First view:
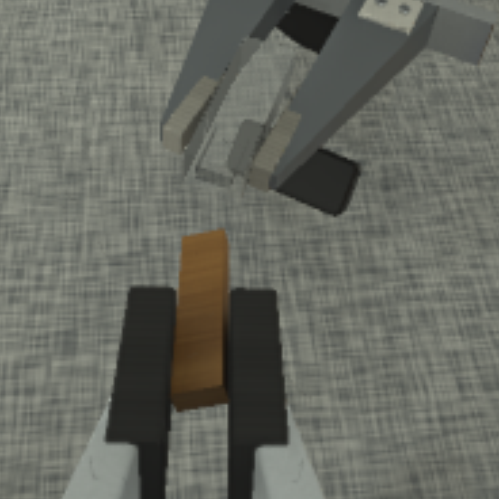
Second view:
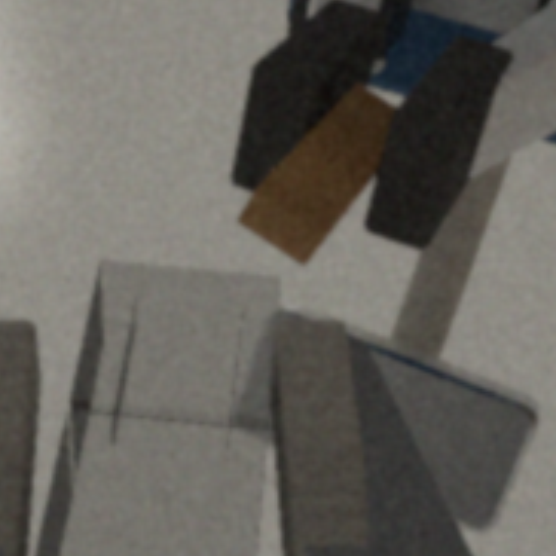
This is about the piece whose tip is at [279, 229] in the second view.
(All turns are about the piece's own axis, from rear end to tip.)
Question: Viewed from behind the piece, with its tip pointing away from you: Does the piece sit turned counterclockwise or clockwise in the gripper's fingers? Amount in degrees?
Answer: counterclockwise, 15.9°

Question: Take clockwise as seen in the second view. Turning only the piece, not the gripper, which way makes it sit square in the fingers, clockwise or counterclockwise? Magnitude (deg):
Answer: counterclockwise, 15.9°

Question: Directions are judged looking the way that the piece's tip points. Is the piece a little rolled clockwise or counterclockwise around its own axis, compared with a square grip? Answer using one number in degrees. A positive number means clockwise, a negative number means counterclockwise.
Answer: -15.9
